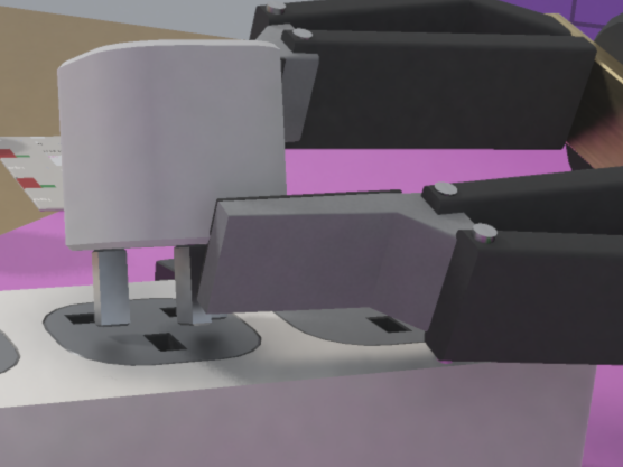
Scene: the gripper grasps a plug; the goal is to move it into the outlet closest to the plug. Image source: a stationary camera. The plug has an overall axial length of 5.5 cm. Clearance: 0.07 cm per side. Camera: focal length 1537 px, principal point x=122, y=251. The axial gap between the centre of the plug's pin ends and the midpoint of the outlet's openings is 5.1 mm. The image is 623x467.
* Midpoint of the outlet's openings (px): x=151, y=329
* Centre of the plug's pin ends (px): x=179, y=324
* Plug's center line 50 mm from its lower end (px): x=167, y=78
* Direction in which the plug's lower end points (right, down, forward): [0.05, 1.00, 0.00]
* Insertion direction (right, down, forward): [-0.06, 0.95, 0.29]
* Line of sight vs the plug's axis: 87 degrees
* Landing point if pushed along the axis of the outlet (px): x=177, y=347

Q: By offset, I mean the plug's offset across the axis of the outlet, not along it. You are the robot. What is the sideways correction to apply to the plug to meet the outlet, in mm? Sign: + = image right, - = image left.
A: -5.7 mm

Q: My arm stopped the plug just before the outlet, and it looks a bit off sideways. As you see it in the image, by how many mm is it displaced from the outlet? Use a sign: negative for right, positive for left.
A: -5.7 mm

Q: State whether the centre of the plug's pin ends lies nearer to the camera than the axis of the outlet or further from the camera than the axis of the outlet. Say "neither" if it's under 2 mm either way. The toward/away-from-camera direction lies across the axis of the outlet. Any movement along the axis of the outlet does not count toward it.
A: Nearer

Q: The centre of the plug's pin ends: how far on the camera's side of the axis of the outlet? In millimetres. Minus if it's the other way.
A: 9.6

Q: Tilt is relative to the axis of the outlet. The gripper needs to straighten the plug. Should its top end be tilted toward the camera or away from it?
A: toward

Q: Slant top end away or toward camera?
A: toward

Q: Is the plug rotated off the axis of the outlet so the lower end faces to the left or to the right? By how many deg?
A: Right, 7 degrees

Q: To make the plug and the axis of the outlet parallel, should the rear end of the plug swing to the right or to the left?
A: Right
